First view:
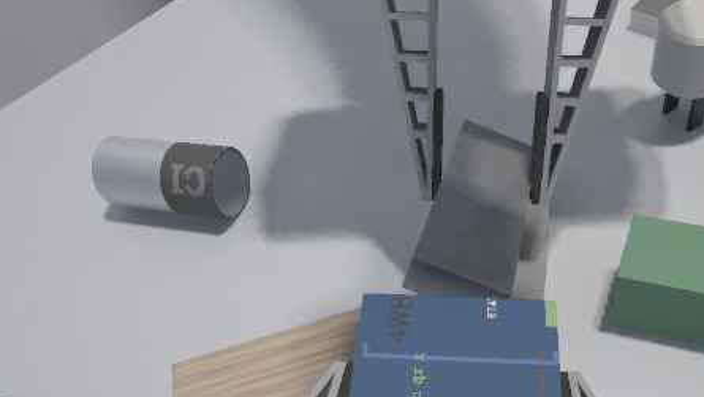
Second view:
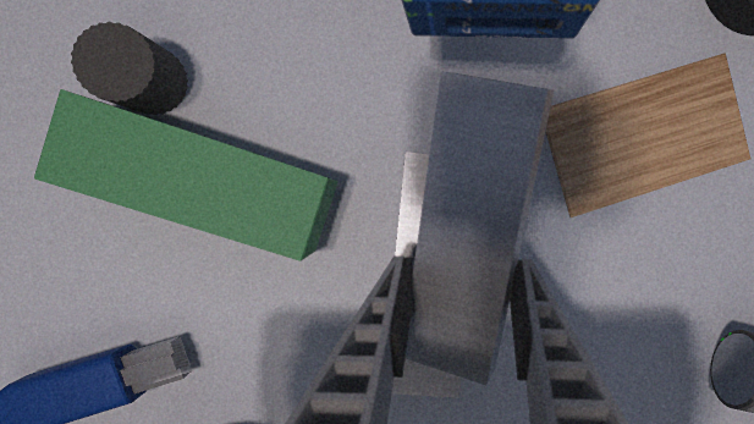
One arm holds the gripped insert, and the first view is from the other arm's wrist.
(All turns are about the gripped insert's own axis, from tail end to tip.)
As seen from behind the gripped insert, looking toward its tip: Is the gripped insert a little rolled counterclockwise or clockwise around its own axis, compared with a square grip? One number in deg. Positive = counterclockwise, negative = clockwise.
18
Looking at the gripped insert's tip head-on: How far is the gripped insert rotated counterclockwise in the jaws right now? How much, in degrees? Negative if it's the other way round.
-18
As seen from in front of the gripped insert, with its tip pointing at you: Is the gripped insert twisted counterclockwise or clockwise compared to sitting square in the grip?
Clockwise
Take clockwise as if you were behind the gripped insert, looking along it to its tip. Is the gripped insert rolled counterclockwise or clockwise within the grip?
Counterclockwise
